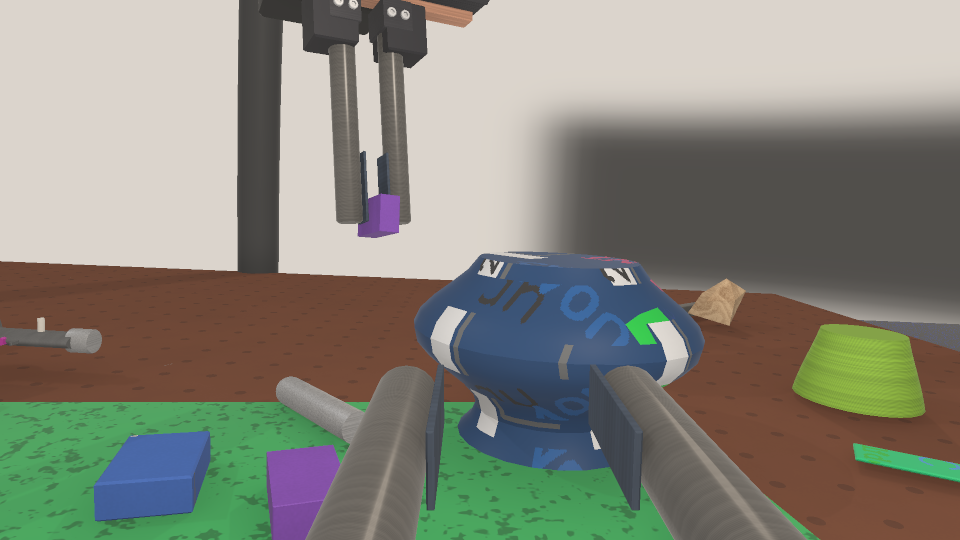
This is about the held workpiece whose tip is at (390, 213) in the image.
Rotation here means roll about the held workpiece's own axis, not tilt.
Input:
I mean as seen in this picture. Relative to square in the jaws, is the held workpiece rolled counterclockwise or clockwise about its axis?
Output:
Clockwise
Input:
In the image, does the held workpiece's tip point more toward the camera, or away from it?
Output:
Toward
